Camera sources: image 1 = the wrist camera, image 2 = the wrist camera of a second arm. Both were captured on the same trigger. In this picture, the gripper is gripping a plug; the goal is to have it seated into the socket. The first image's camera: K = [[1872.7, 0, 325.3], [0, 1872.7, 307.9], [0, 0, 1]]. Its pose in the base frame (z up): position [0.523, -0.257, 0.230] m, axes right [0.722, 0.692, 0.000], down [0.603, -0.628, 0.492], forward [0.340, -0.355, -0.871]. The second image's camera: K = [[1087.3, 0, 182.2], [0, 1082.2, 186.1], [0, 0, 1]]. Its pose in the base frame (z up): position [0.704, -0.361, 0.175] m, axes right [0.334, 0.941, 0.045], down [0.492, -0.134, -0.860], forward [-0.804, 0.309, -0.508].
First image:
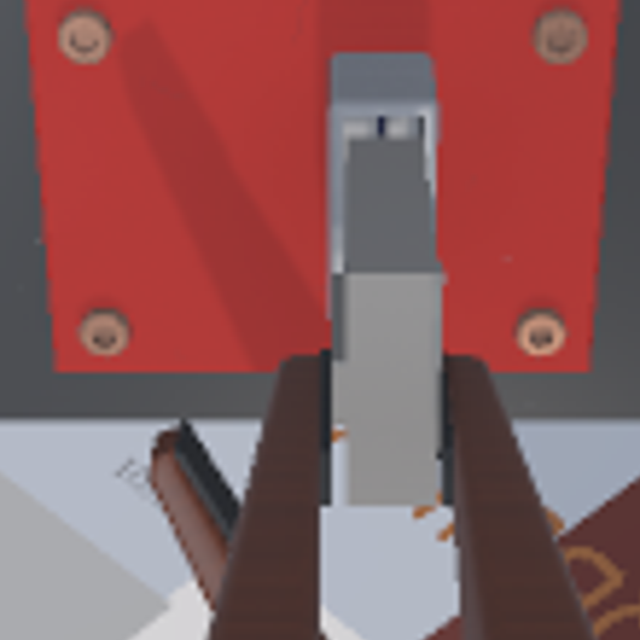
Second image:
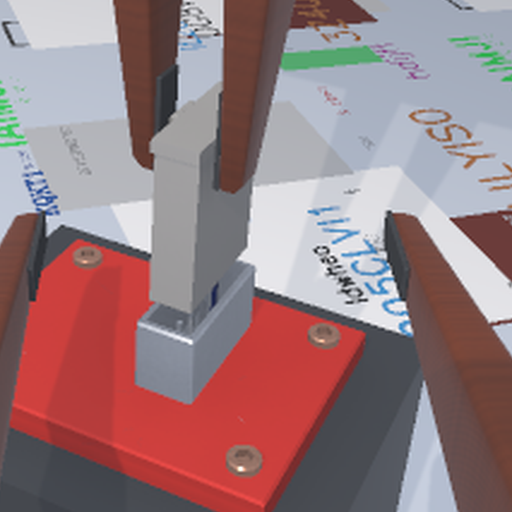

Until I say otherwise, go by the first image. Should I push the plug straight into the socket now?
Yes. It's lined up and straight, so guide it straight in.
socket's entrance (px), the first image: [382, 218]
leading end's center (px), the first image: [383, 235]
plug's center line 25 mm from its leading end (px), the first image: [392, 381]
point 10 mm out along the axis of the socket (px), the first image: [385, 270]
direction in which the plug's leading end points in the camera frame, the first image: [0.00, -0.49, 0.87]
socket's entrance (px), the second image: [198, 292]
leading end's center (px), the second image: [200, 273]
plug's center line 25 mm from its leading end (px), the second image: [209, 126]
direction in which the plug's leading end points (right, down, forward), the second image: [-0.04, 0.86, 0.51]
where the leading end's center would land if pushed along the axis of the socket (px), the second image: [198, 292]
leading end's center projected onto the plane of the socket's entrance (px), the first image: [382, 218]
